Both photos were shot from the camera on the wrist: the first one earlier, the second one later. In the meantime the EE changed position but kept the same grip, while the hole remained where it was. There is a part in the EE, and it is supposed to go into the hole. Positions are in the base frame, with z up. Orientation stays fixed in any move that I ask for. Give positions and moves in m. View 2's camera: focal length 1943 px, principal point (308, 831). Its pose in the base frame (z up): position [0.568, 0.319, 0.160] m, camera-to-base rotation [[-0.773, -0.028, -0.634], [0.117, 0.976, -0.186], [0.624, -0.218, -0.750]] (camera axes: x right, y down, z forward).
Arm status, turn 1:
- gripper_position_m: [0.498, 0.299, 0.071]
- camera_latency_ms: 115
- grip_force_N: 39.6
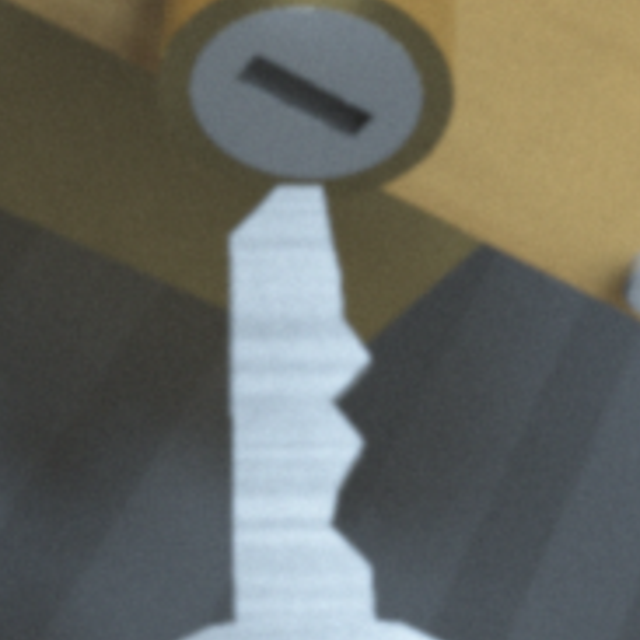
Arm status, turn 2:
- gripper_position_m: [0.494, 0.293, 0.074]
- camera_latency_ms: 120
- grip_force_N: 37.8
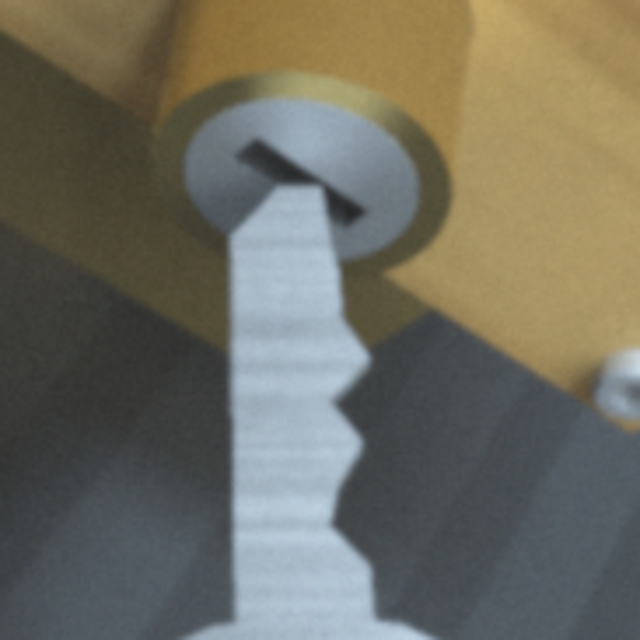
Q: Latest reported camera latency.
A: 120 ms

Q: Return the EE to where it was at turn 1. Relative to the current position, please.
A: [0.004, 0.006, -0.003]
